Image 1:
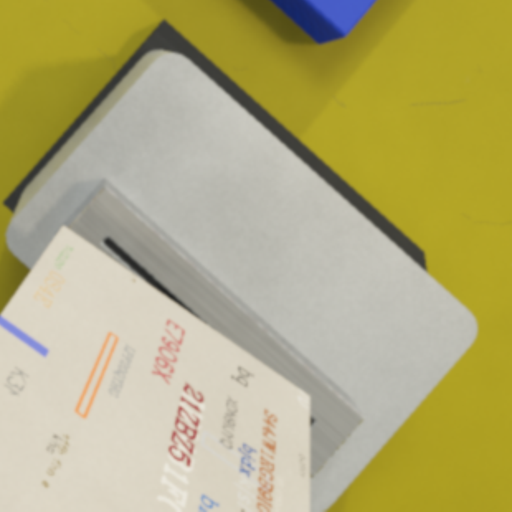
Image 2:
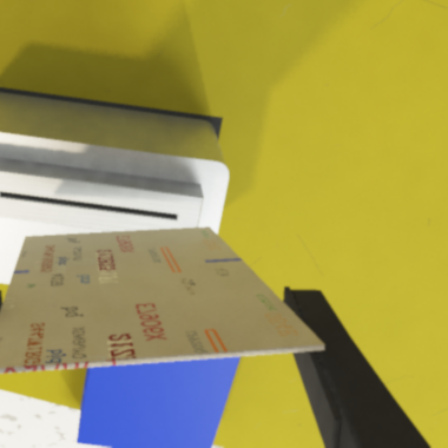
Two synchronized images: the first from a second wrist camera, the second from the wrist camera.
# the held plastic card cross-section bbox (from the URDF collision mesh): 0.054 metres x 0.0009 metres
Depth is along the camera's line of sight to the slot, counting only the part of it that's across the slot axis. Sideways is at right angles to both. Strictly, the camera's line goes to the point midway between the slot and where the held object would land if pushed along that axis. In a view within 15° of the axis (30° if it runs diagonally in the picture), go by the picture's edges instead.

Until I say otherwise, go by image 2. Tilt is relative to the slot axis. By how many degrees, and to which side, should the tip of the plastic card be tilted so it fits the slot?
3.9° to the right
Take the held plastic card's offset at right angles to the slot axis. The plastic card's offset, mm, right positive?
10 mm
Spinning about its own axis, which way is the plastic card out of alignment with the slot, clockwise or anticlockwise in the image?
It's out anticlockwise.
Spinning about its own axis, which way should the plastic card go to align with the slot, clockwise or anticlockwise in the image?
It should go clockwise.
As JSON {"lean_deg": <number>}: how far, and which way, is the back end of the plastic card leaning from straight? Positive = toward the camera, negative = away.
{"lean_deg": 16.9}
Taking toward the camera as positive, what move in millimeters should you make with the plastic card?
2 mm
